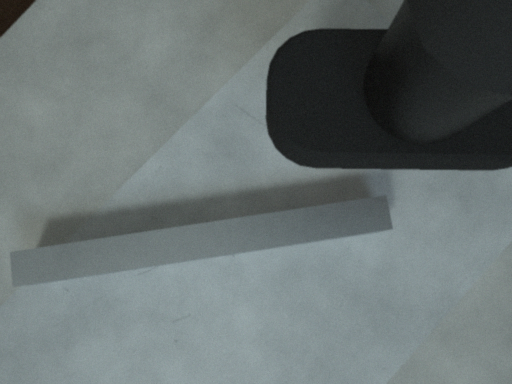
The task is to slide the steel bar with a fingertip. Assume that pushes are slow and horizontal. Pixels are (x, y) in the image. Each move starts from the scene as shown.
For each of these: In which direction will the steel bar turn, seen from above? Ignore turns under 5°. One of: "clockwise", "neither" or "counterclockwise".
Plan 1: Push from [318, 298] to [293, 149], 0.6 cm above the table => counterclockwise
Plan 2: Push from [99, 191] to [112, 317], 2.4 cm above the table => counterclockwise
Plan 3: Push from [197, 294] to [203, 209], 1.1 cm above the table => clockwise
